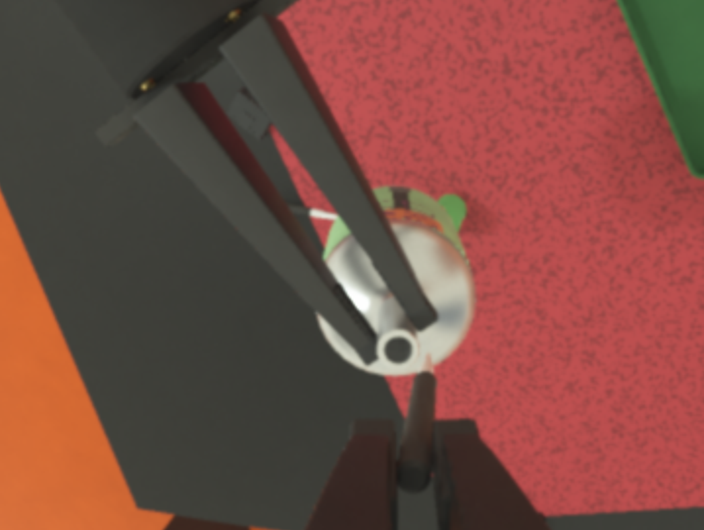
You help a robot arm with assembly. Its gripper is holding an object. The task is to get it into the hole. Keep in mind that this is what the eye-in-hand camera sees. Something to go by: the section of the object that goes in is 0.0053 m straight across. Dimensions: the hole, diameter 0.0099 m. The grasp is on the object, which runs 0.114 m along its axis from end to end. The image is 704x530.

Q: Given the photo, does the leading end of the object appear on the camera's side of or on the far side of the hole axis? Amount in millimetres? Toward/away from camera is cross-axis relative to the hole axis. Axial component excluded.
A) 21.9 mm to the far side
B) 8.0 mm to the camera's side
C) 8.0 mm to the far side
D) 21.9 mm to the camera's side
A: B
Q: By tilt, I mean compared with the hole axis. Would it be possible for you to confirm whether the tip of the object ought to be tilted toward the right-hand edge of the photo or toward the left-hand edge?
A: It ought to be tilted toward the left-hand edge.
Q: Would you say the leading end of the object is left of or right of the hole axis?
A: Right
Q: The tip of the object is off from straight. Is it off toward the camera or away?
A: away
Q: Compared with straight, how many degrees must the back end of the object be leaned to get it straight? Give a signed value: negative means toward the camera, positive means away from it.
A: +10°
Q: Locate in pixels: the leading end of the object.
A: (428, 354)
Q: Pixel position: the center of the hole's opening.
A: (398, 350)
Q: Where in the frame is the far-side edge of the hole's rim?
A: (399, 363)
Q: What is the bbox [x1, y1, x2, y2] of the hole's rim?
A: [383, 336, 413, 363]
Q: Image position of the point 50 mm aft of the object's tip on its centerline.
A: (423, 392)
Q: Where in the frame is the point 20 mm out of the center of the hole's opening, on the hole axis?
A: (399, 372)
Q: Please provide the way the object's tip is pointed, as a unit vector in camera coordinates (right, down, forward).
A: [0.08, -0.24, 0.97]
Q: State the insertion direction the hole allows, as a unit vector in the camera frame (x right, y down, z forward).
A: [0.00, -0.41, 0.91]
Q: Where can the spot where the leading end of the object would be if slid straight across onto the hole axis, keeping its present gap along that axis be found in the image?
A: (400, 381)
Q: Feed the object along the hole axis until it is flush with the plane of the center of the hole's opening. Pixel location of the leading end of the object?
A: (424, 324)
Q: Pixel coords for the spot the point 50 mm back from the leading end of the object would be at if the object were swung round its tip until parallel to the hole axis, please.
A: (438, 425)
